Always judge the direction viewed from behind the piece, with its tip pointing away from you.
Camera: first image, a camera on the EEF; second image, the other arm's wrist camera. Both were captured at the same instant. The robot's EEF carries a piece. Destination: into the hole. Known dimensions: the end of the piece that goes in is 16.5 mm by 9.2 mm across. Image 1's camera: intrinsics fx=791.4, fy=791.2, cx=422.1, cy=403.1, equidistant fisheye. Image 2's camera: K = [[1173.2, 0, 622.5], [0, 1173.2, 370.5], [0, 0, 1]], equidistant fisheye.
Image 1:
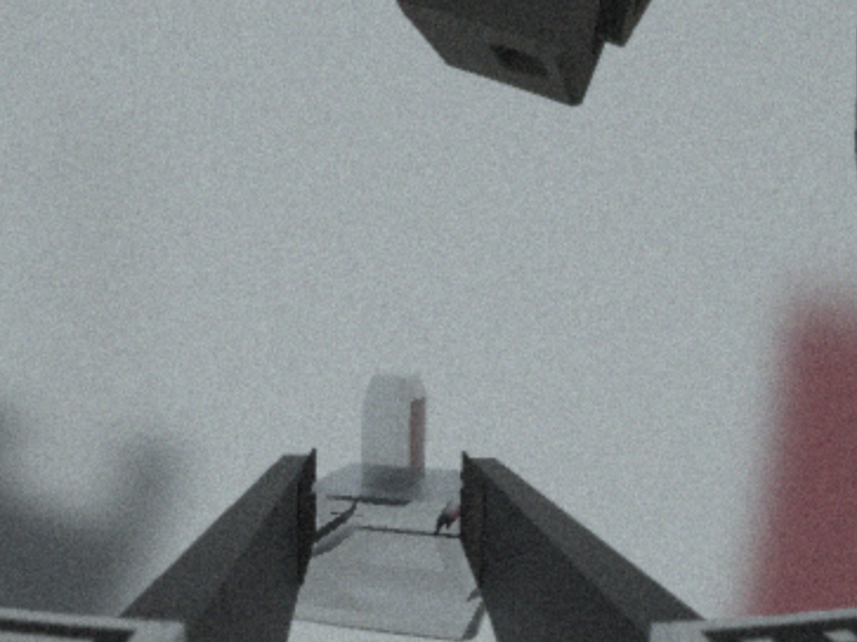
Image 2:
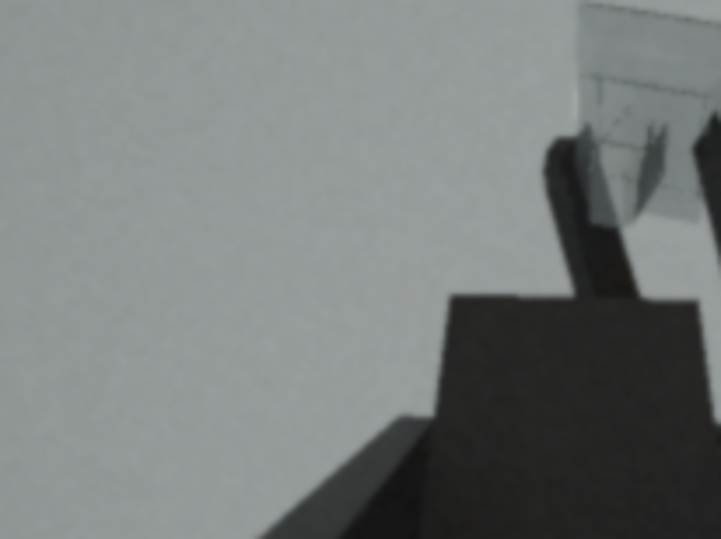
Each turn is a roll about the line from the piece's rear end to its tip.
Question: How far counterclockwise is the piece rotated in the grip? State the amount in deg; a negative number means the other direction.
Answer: 17
